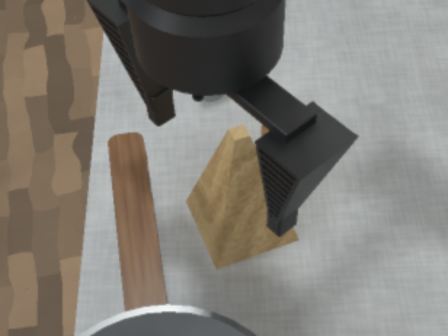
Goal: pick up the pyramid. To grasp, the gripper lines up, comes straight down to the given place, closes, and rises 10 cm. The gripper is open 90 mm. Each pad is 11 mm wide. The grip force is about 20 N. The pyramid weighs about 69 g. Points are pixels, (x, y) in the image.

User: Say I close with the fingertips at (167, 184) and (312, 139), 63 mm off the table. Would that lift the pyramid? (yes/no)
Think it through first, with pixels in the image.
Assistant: Way in: clear.
The fingers overlap it by 23 mm from their tips.
Width at the pads: 21 mm
Once gripped, the pads press on it about 15° from head-on.
Weight: about 69 g
Center of mass: (240, 197), 3 mm horizontally from the middle of where it's gripped
The pads can hold that.
Answer: yes
